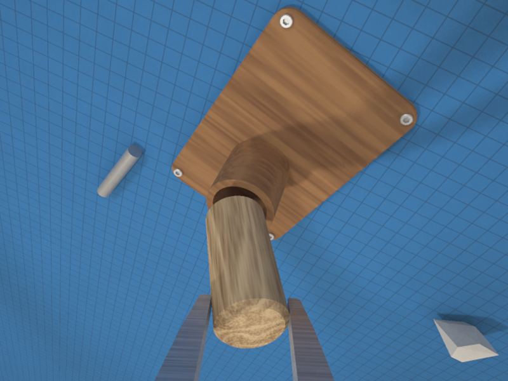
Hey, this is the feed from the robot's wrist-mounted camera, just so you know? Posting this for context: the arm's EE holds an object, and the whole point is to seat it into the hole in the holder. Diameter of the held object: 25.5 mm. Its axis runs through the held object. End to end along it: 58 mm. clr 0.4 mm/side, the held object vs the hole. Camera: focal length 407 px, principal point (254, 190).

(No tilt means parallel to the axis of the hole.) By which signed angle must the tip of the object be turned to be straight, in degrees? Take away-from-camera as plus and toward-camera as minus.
-11°
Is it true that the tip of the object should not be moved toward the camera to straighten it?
No
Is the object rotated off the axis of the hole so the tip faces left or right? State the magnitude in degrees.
left, 21 degrees
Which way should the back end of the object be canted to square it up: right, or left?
It should be canted left.
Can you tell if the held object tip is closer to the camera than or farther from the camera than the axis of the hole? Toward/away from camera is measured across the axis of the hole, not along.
closer
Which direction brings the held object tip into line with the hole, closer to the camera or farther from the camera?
farther
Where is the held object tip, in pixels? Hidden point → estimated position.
(234, 216)
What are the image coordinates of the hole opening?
(239, 208)
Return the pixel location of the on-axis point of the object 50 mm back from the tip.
(249, 309)
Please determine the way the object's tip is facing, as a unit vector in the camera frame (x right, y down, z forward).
[-0.14, -0.58, 0.80]
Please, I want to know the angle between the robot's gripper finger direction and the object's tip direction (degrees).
19 degrees
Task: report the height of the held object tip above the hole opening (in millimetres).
10.0 mm
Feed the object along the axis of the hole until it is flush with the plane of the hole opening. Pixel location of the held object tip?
(241, 202)
